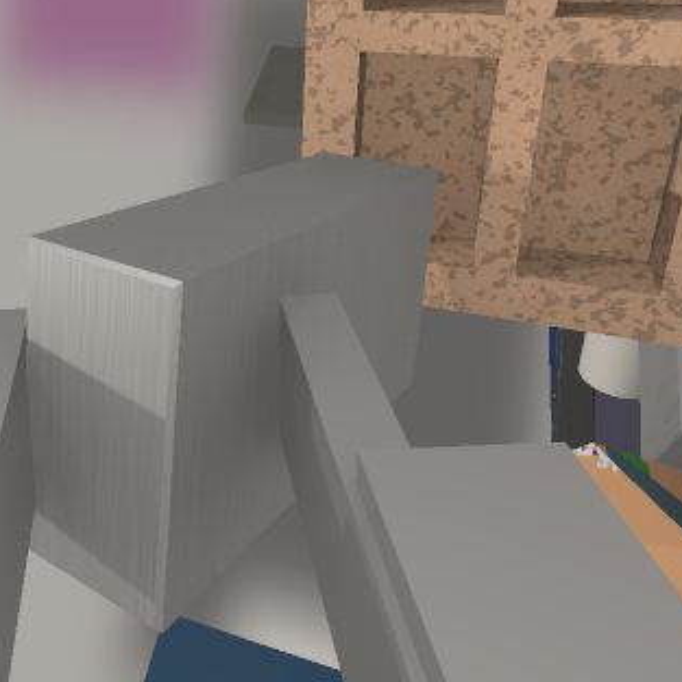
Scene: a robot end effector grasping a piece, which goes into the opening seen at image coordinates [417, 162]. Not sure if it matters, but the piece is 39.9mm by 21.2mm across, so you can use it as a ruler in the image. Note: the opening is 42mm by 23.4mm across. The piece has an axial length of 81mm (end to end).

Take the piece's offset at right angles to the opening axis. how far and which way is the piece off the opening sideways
4.3 mm left
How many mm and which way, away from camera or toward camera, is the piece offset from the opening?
17.5 mm away from the camera.
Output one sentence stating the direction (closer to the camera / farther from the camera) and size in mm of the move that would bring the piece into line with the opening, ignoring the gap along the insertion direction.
Move it 17.5 mm closer to the camera.
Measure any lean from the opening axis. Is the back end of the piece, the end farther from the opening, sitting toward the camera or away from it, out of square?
Toward the camera
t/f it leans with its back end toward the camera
true
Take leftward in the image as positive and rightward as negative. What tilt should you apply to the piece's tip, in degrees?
17°
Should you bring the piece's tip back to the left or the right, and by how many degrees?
The left, 17°
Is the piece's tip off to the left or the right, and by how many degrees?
The right, 17°
